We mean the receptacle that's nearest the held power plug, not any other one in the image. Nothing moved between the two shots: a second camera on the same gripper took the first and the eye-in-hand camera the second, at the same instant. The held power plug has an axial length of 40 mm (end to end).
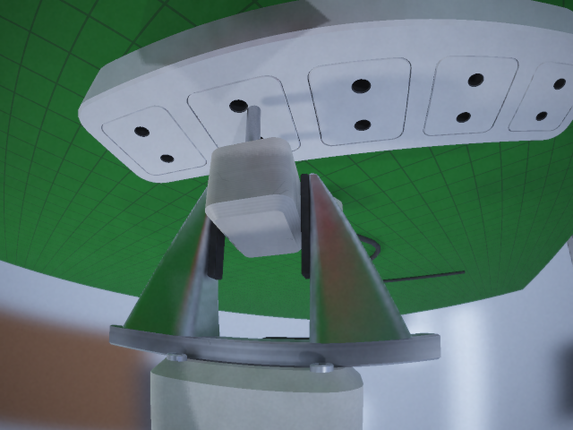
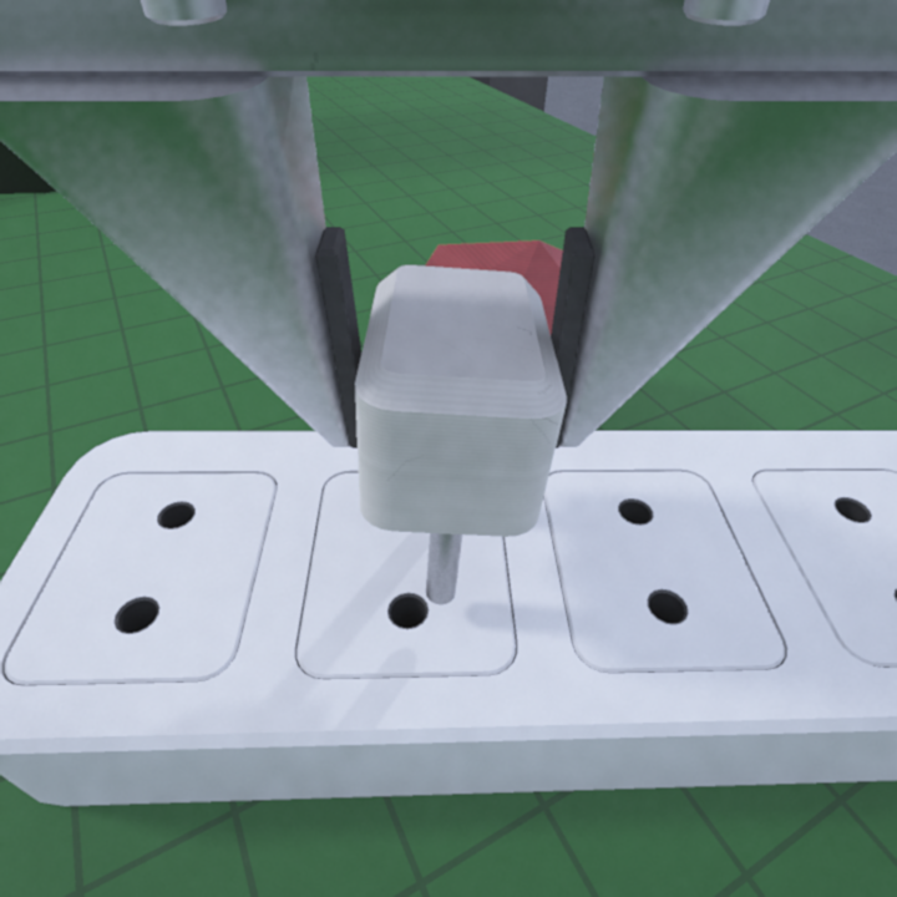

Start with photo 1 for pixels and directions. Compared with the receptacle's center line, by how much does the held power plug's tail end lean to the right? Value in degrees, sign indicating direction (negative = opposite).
1
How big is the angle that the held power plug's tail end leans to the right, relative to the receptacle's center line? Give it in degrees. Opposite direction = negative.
1
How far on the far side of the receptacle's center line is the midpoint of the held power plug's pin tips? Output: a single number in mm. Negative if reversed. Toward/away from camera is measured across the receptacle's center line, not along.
-1.7
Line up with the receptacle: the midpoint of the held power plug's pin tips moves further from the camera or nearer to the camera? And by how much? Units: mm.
Further, 1.7 mm
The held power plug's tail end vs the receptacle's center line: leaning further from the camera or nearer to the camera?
Nearer
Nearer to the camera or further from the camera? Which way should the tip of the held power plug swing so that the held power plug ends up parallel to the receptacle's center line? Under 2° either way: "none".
Nearer
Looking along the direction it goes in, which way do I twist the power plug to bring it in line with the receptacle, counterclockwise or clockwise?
Twist it 2° counterclockwise.
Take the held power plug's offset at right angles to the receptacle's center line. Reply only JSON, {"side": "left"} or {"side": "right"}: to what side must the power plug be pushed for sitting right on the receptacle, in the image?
{"side": "left"}
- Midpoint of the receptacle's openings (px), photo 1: [247, 124]
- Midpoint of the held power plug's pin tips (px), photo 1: [261, 129]
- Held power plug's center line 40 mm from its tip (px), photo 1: [261, 237]
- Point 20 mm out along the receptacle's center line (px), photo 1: [244, 171]
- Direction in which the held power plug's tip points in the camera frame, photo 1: [-0.05, -0.88, 0.48]
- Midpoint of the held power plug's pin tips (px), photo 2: [441, 544]
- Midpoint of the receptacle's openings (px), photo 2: [409, 558]
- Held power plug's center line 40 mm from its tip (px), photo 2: [462, 315]
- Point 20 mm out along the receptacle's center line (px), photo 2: [406, 472]
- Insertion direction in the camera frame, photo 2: [-0.03, 0.73, 0.68]
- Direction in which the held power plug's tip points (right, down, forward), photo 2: [-0.08, 0.78, 0.63]
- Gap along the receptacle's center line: 3.6 mm
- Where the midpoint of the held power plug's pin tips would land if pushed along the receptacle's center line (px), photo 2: [440, 558]
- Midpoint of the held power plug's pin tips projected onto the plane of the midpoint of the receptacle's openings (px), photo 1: [261, 122]
